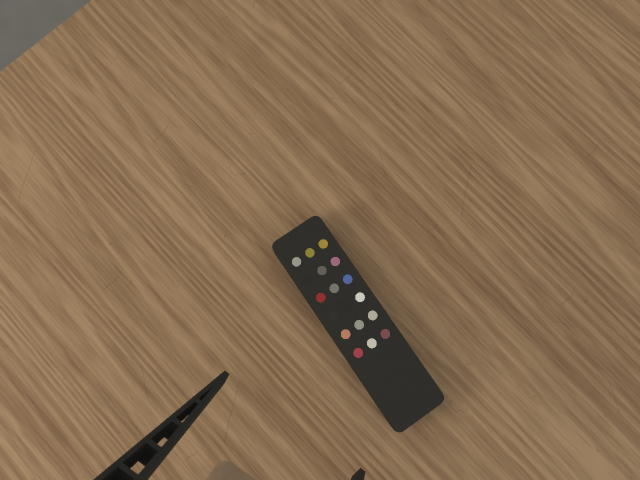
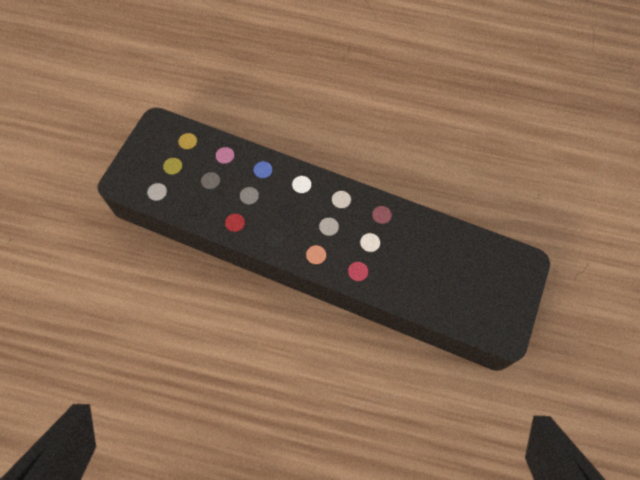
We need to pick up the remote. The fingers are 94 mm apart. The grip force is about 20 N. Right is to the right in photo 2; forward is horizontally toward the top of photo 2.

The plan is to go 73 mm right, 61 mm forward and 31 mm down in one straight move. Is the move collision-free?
Yes.
